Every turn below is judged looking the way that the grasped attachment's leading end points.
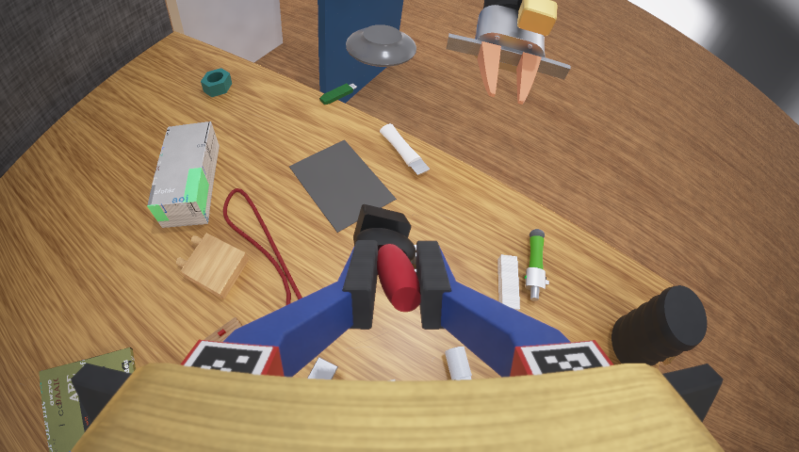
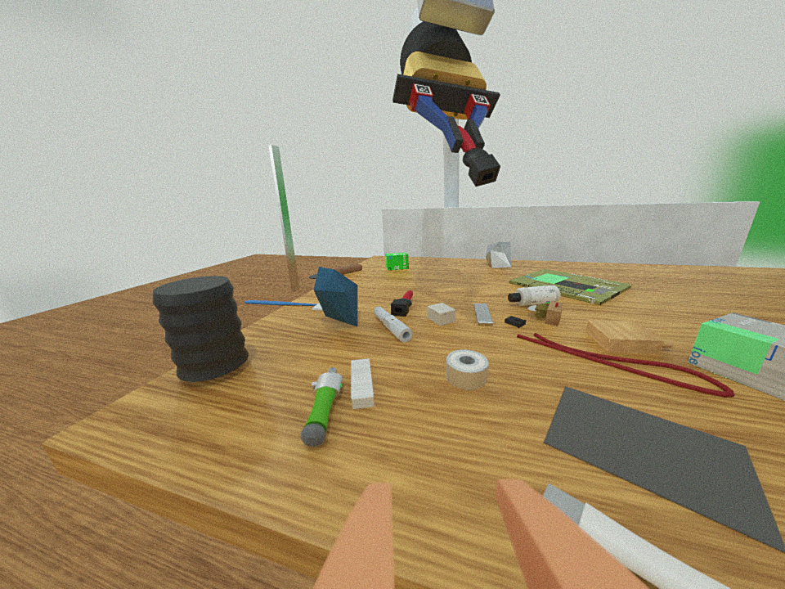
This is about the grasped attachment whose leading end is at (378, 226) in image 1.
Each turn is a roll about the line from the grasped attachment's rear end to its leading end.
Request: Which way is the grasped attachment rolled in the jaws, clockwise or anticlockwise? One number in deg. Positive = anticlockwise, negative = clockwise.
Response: -16
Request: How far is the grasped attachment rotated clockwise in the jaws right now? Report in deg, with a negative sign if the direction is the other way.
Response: +16
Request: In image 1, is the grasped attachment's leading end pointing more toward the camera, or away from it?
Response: away
